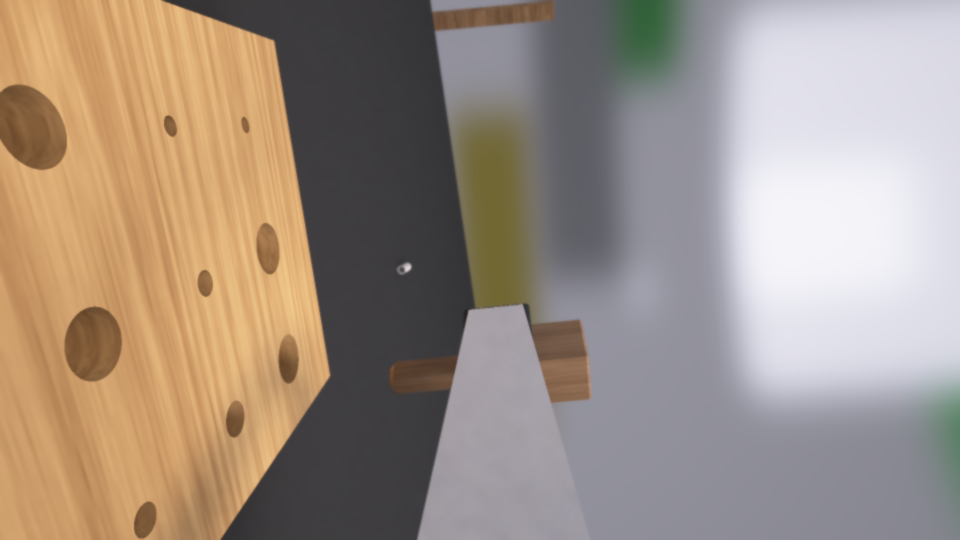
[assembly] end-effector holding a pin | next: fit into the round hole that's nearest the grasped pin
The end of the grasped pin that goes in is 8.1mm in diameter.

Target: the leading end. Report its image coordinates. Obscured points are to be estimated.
[392, 378]
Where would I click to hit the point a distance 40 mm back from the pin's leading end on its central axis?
[550, 363]
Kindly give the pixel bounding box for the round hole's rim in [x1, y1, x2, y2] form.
[226, 400, 244, 437]
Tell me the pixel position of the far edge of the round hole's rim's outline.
[244, 417]
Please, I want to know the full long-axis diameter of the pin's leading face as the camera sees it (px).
21 px
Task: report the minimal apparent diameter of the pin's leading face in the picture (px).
5 px
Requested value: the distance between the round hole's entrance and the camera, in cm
15.6 cm
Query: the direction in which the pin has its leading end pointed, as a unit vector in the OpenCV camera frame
[-0.99, 0.11, 0.08]
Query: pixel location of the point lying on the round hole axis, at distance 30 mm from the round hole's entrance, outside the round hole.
[351, 412]
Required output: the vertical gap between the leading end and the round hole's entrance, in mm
40.8 mm
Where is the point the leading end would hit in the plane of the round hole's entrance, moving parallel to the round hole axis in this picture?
[237, 387]
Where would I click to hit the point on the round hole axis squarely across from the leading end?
[393, 410]
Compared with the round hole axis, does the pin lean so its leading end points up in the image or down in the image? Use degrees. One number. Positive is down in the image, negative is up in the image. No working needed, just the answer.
2
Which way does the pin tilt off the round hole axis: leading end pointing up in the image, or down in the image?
down
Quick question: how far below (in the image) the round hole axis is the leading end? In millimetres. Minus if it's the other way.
-7.9
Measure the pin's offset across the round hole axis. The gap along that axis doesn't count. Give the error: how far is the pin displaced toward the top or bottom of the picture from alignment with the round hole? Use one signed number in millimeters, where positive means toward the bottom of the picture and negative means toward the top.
-7.9 mm
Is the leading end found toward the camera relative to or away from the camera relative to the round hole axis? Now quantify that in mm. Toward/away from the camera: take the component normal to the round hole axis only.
0.0 mm
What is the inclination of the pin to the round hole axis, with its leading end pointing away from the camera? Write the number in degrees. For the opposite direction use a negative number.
2
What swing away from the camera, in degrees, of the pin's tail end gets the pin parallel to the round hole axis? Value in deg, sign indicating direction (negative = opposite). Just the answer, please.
2
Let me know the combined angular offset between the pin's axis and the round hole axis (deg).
3°
